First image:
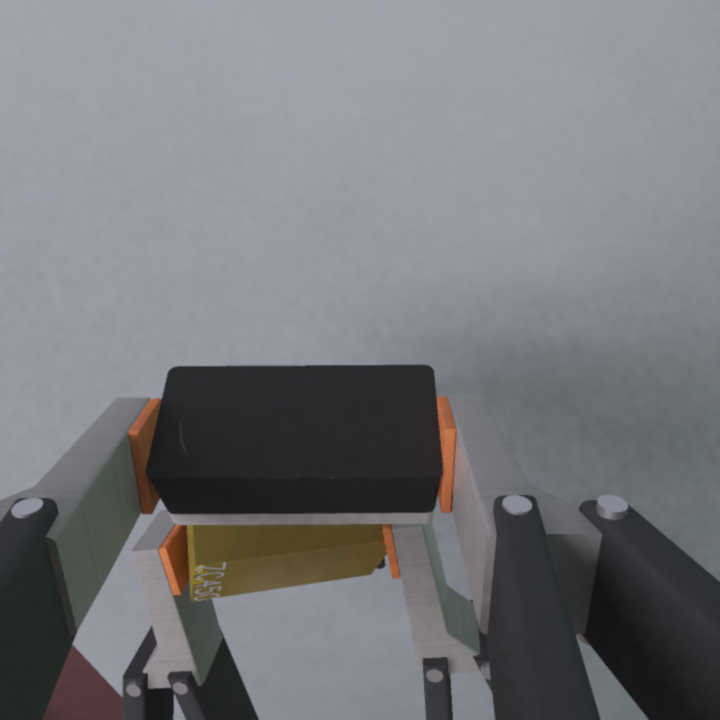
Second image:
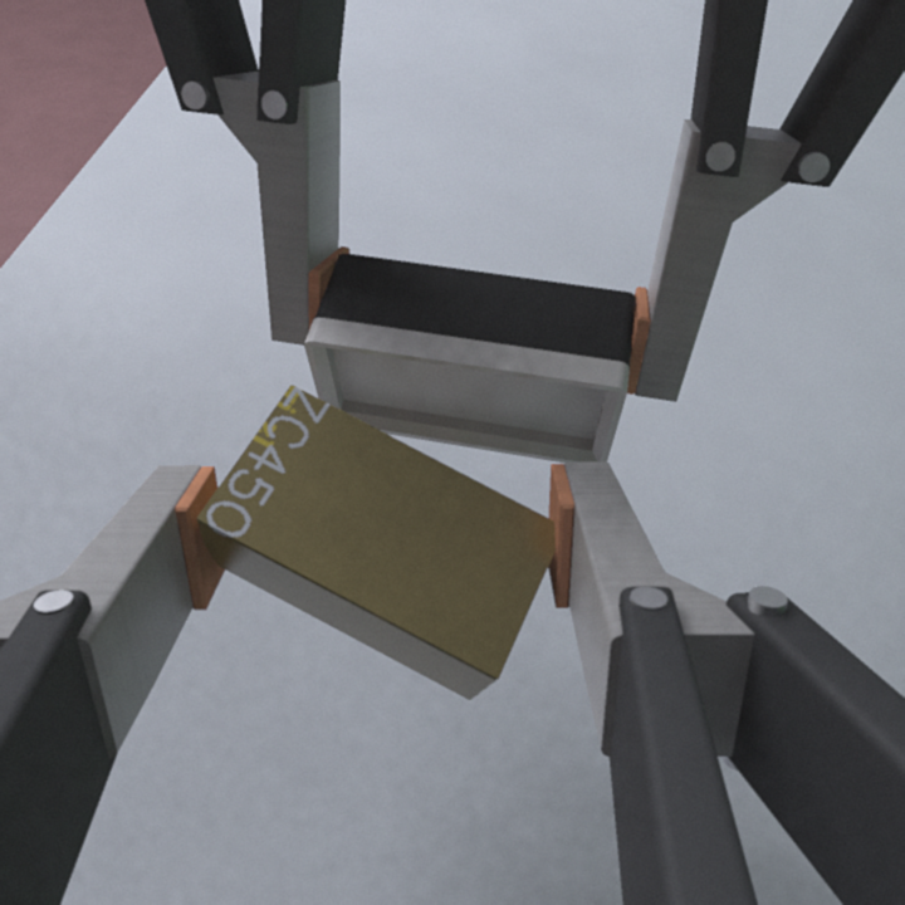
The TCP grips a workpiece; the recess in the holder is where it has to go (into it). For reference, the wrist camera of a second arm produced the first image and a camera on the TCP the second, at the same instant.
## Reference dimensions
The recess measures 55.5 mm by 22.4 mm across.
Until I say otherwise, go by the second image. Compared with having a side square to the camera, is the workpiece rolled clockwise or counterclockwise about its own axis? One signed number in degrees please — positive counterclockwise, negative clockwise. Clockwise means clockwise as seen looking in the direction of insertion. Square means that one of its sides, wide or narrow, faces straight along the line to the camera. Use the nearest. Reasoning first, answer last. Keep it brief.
Across its leading end, its midline runs from (291, 411) to (548, 545)
Square to the camera, that would run from (292, 406) to (545, 549)
So it's rolled about 4° counterclockwise
=> 4
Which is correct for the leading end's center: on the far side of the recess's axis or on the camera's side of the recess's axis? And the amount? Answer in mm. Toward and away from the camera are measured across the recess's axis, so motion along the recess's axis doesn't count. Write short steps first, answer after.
The second image: leading end at (419, 478), recess at (461, 408)
The first image: leading end at (294, 515), recess at (305, 469)
Let g be the gap along the axis, d the offset away from the second image's camera, and s the offset to the right in the second image
s ≈ -4.8 mm
In the second image it looks 14.6 mm out along the axis: 0.83 g + 0.56 d + 0.01 s = 14.6
In the first image it looks 11.7 mm out along the axis: 0.47 g - 0.88 d + 0.03 s = 11.7
Solving: g = 19.6 mm, d = -3.0 mm
=> 3.0 mm to the camera's side
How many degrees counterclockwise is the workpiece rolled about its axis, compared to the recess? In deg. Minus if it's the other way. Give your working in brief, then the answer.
Across its leading end, its midline runs from (291, 411) to (548, 545)
Matched to the recess, that would run from (294, 427) to (554, 533)
So it's rolled about 12° clockwise
=> -12
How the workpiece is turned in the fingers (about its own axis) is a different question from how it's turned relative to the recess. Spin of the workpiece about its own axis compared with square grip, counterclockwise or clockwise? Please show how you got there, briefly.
Across its leading end, its midline runs from (291, 411) to (548, 545)
Square in the fingers, that would run from (294, 427) to (554, 534)
So it's rolled about 12° clockwise
=> Clockwise
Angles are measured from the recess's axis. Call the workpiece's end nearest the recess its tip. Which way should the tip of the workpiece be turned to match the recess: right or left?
Left
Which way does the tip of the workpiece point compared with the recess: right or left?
Right
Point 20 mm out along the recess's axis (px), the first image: (311, 503)
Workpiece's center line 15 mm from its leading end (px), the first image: (286, 535)
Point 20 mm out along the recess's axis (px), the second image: (441, 493)
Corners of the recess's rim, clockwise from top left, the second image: (322, 353), (607, 396), (591, 458), (337, 417)
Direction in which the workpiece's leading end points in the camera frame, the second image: [0.43, -0.78, 0.46]
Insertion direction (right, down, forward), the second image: [0.20, -0.84, 0.51]
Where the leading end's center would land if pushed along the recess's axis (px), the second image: (440, 394)
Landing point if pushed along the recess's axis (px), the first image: (287, 482)
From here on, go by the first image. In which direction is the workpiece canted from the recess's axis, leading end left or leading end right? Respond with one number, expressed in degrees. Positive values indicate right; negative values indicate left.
13
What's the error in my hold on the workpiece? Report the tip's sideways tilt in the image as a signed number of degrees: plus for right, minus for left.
13°
